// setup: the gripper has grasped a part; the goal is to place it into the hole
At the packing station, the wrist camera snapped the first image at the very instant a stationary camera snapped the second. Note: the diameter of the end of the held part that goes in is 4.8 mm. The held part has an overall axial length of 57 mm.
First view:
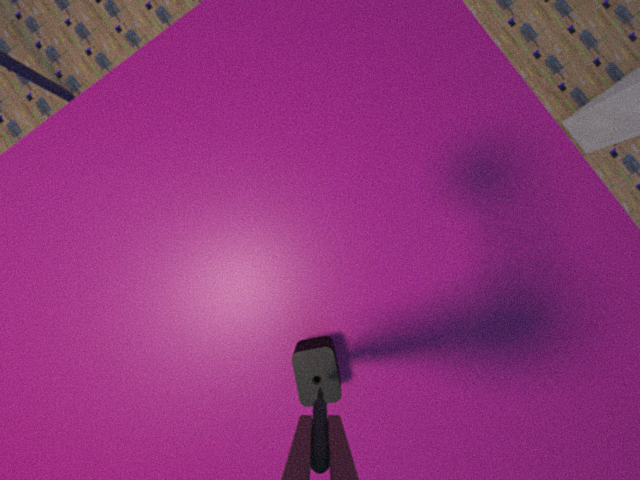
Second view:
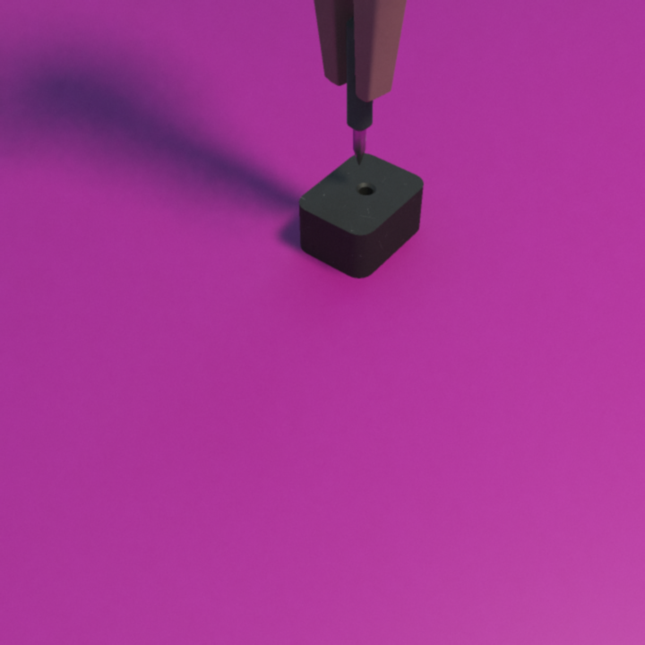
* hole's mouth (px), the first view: (317, 380)
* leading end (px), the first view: (319, 387)
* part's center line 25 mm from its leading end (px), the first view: (319, 414)
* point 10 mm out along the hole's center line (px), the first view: (316, 388)
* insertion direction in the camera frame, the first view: [0.04, 0.01, 1.00]
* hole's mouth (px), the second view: (366, 188)
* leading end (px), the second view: (359, 164)
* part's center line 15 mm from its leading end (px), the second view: (359, 129)
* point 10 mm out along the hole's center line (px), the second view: (366, 167)
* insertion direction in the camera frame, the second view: [0.01, 0.68, 0.73]
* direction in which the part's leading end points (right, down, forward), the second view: [0.02, 0.71, 0.70]
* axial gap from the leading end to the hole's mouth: 10.4 mm
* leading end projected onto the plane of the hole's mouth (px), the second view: (358, 187)
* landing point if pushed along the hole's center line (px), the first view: (320, 378)
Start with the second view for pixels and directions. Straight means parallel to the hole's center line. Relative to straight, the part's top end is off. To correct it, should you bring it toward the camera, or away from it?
toward
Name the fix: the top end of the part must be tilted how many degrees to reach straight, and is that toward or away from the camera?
2 degrees toward the camera
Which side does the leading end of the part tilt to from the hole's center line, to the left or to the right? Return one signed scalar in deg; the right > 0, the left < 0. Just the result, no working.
1
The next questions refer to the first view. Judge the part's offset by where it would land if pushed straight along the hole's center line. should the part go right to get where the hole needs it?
no
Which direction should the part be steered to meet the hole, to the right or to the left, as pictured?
It should be steered to the left.
